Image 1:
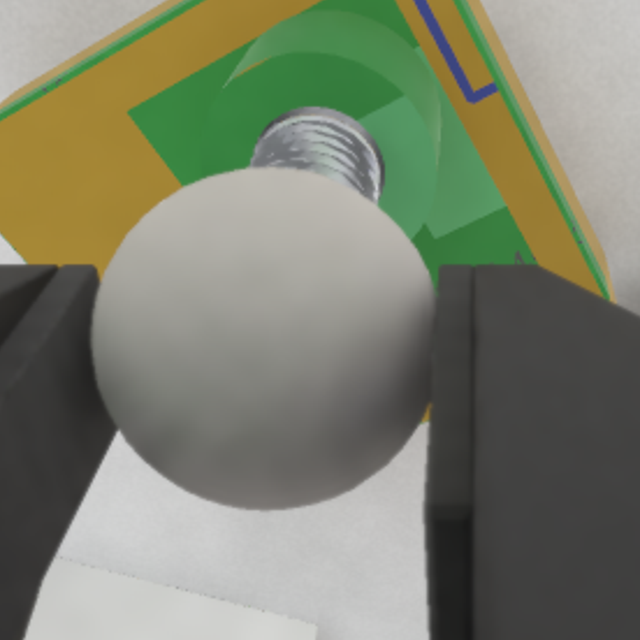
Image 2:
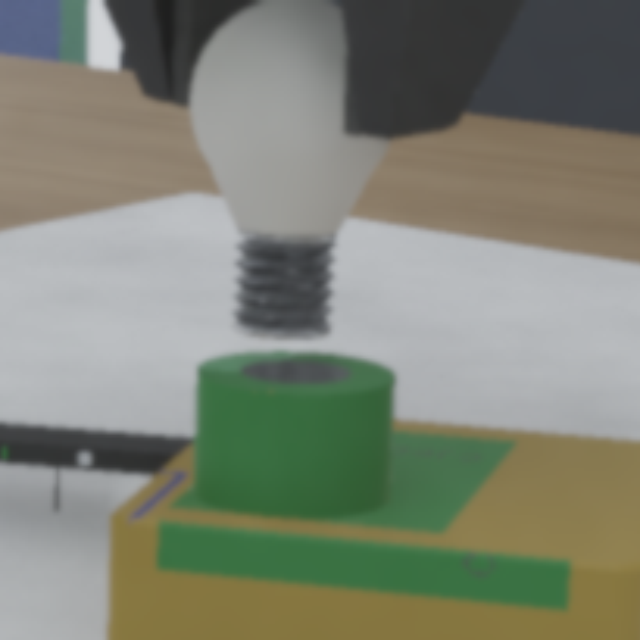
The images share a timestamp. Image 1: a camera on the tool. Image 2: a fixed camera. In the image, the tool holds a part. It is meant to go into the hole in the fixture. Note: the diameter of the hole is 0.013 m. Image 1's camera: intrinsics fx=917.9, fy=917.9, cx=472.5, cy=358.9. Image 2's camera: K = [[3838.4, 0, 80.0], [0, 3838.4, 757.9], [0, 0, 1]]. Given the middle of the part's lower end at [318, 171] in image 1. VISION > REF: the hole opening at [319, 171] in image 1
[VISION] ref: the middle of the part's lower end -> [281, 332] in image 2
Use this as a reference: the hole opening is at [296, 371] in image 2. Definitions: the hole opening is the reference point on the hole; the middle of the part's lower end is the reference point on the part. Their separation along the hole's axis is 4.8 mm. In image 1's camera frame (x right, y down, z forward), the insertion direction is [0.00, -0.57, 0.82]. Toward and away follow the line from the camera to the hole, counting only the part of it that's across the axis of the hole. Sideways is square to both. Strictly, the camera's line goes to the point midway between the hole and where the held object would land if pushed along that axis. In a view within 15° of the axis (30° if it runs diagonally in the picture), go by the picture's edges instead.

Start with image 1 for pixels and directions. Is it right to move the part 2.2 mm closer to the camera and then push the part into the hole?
Not yet. That move goes the wrong way. Swing the part's tail end 2° closer to the camera, pivoting on its leading end. Shift the part 2.2 mm farther from the camera. Then guide it straight in.
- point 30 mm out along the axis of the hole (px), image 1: [261, 340]
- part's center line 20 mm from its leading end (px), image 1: [286, 290]
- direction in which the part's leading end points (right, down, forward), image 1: [-0.02, -0.61, 0.79]
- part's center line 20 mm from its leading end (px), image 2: [291, 158]
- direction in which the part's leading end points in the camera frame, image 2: [-0.04, 0.96, 0.27]
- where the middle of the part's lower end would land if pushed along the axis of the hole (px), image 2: [279, 373]
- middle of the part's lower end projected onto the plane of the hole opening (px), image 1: [325, 151]
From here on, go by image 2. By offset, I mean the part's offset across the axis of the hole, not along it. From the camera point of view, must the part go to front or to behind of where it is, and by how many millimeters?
To behind, 1.0 mm
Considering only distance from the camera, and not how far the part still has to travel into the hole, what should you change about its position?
Move it farther from the camera
